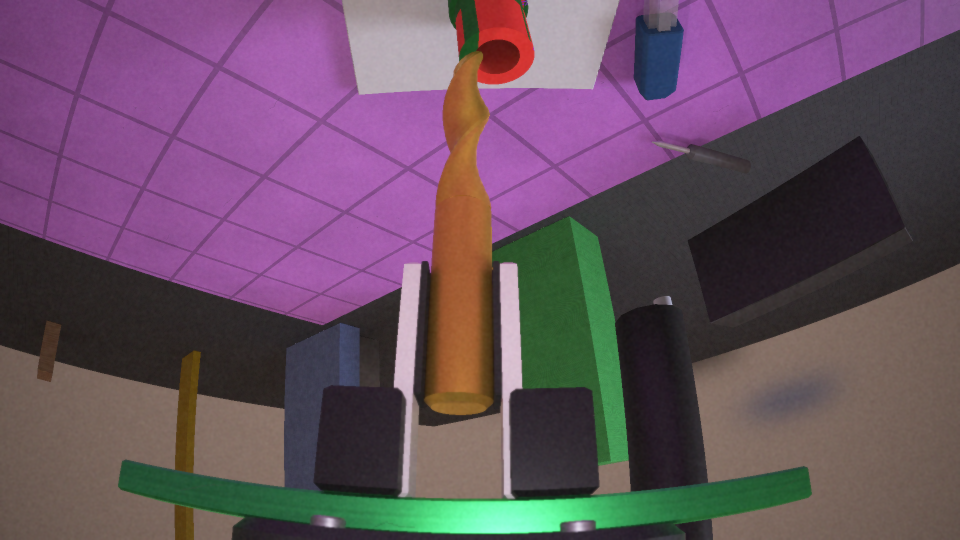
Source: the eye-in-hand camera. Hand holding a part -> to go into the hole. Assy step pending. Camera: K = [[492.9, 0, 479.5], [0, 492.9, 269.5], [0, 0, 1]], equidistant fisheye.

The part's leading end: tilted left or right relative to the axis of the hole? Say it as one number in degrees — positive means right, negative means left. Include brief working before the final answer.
Leading end at (467, 65)
50 mm back along its center line: (463, 193)
If it were straight, that would be at (482, 203)
The difference has a component of 16.8 px left
At about 4.31 px/mm, that's 16.8 / 4.31 = 3.9 mm
Its rear end leans asin(3.9 / 50) = 4° that way, so its leading end points right
Final answer: 4
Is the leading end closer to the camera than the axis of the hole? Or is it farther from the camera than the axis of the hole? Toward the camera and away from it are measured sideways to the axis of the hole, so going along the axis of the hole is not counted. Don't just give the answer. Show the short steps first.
Leading end at (467, 65), hole at (497, 57)
Gap along the axis ≈ 4.4 mm
Pushed straight in, it lands at (466, 56)
Its miss has a component of 5.2 px closer to the camera
Scale that way ≈ 2.47 px/mm
Offset = 5.2 / 2.47 = 2.1 mm
Final answer: closer
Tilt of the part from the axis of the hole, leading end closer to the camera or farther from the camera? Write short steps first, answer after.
Leading end at (467, 65)
50 mm back along its center line: (463, 193)
If it were straight, that would be at (482, 203)
The difference has a component of 11.3 px closer to the camera
At about 2.42 px/mm, that's 11.3 / 2.42 = 4.7 mm
Its rear end leans asin(4.7 / 50) = 5° that way, so its leading end points farther from the camera
Final answer: farther
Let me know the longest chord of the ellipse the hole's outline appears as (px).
46 px
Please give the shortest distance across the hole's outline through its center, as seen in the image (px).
34 px
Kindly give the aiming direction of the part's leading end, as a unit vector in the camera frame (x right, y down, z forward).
[0.00, -0.86, 0.51]
